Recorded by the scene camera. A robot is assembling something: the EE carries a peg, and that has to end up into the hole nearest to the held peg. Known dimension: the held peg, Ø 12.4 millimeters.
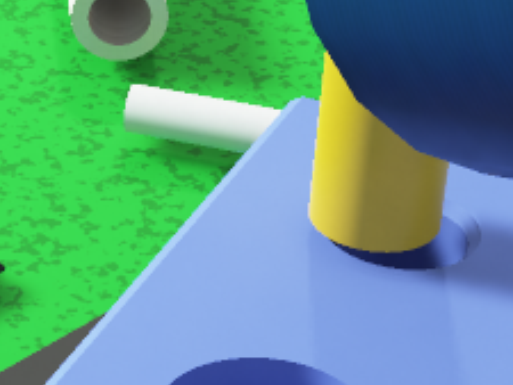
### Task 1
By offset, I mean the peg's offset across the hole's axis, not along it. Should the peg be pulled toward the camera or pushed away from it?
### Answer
pushed

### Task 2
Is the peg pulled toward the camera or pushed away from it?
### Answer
pulled

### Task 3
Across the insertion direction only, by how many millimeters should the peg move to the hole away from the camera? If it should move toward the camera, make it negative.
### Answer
+1.7 mm

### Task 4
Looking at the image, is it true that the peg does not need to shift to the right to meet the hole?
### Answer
No
